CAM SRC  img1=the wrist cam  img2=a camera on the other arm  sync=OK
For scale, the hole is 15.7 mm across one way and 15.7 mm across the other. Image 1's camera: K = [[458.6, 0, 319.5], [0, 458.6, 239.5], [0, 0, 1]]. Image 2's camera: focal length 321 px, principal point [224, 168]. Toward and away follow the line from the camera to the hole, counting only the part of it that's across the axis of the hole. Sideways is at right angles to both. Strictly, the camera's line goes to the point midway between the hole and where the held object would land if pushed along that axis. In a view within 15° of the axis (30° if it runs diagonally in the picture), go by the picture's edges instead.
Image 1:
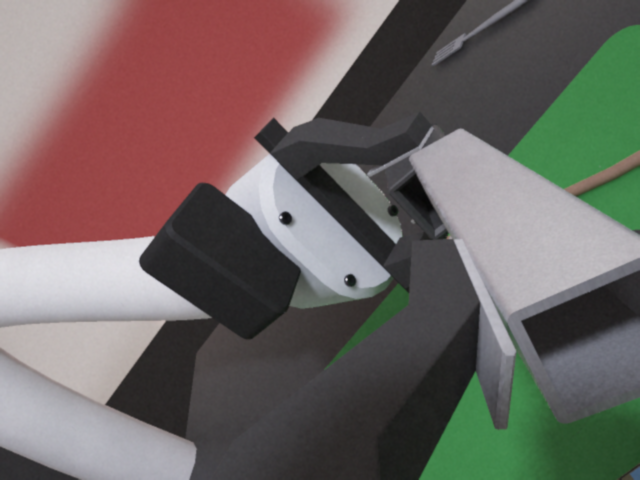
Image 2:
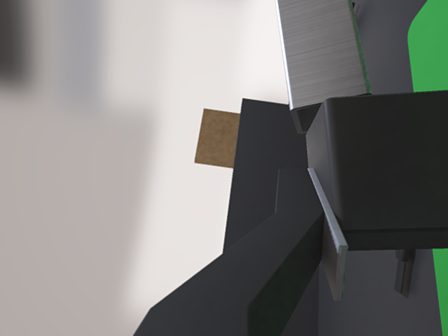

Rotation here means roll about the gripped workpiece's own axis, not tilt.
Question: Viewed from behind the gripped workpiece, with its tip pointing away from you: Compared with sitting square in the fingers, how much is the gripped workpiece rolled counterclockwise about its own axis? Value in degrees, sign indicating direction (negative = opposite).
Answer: +26
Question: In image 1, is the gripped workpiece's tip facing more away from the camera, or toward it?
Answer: away
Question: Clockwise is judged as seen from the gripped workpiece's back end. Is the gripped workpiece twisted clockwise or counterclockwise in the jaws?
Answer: counterclockwise
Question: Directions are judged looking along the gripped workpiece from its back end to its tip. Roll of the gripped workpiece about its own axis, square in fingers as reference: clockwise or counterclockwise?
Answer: counterclockwise
